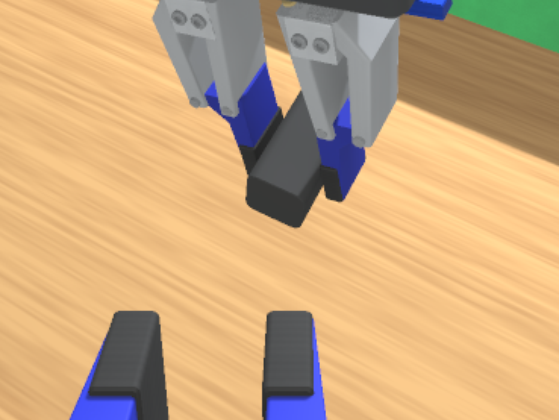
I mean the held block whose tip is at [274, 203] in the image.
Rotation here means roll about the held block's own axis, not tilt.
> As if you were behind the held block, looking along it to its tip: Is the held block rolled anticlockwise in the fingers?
yes
